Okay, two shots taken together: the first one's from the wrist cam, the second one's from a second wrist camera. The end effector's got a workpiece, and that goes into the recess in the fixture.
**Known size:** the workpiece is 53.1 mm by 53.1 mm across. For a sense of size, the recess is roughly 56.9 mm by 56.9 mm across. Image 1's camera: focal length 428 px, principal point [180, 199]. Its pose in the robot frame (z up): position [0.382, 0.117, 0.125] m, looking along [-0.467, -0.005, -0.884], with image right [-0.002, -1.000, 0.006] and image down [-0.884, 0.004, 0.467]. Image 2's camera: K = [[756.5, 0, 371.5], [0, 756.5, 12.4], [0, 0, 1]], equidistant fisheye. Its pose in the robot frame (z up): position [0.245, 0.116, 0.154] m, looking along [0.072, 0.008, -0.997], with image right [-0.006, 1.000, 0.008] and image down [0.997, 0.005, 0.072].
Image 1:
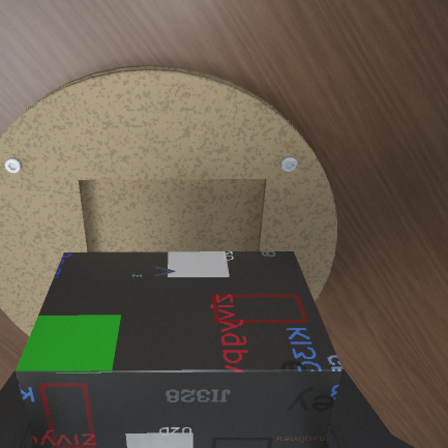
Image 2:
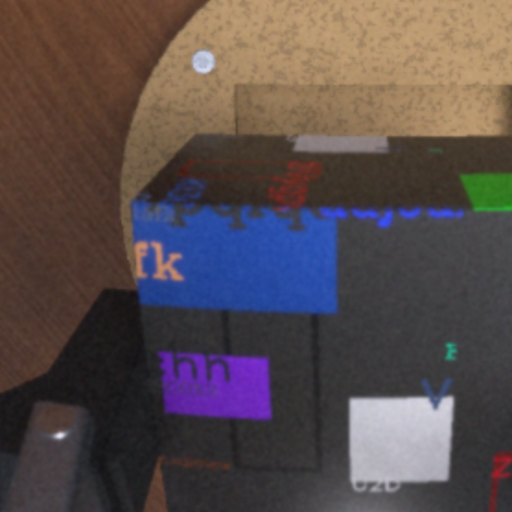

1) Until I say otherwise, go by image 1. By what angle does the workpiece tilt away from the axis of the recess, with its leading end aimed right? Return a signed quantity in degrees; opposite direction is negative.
0
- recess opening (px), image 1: [173, 256]
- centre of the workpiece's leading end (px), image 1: [179, 335]
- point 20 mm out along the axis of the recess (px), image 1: [172, 296]
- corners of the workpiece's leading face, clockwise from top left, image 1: [64, 251], [293, 250], [271, 402], [87, 403]
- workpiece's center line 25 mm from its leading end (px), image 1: [179, 424]
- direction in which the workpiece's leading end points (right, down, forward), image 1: [-0.01, -0.47, 0.88]
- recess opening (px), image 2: [377, 222]
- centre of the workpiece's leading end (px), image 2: [369, 296]
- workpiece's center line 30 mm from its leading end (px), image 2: [370, 397]
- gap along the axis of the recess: 35.0 mm
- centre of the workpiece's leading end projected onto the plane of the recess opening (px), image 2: [368, 222]
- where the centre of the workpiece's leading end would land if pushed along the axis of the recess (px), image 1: [178, 256]
